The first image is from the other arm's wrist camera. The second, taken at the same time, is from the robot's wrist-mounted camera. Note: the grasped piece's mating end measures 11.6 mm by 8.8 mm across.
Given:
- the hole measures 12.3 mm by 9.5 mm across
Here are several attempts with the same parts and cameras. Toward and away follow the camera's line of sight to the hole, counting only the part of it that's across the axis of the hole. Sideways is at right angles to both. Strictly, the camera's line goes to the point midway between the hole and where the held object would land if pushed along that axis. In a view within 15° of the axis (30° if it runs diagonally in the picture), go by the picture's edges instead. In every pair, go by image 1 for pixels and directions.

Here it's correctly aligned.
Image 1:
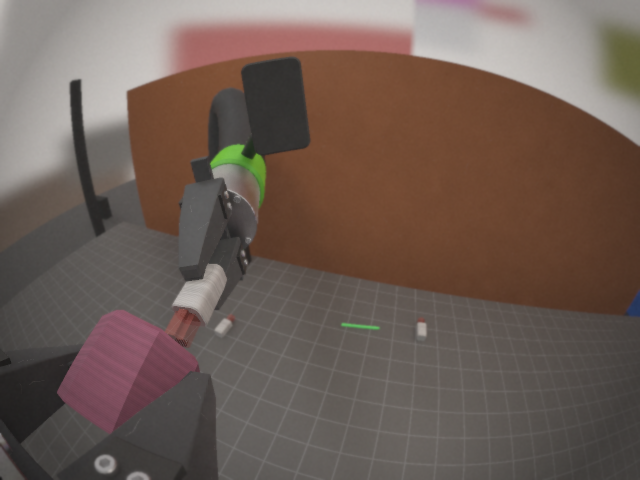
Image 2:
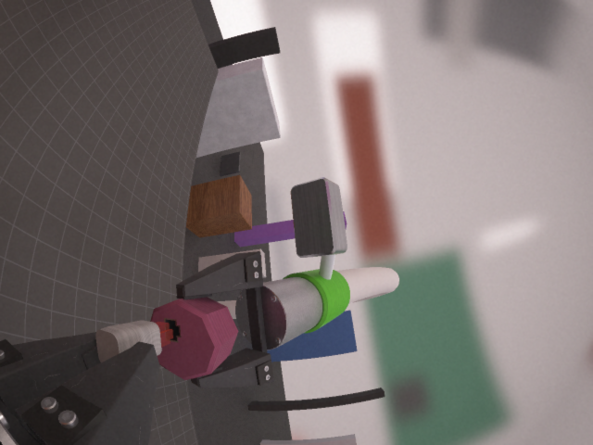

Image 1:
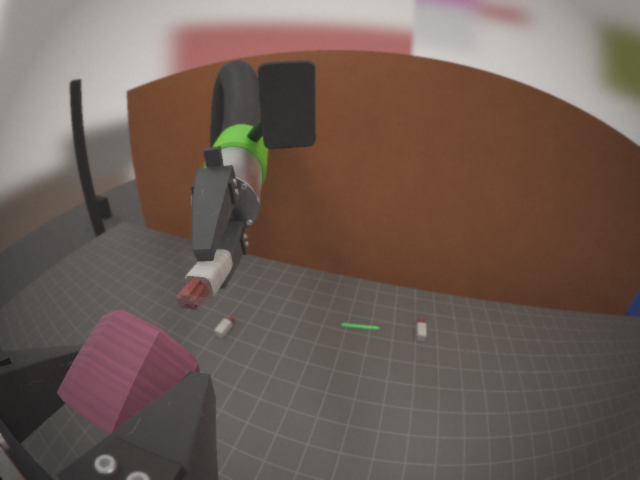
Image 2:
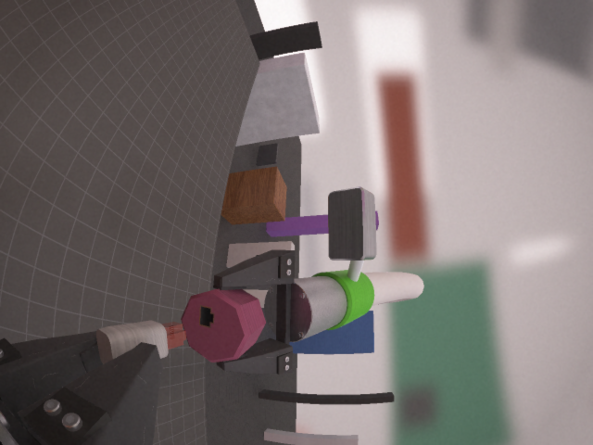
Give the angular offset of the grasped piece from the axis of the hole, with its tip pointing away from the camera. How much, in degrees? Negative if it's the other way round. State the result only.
-8
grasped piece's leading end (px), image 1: (186, 304)
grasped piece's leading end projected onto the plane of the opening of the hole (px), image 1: (161, 352)
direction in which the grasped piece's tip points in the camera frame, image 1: [-0.03, 0.42, -0.91]
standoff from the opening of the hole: 29 mm
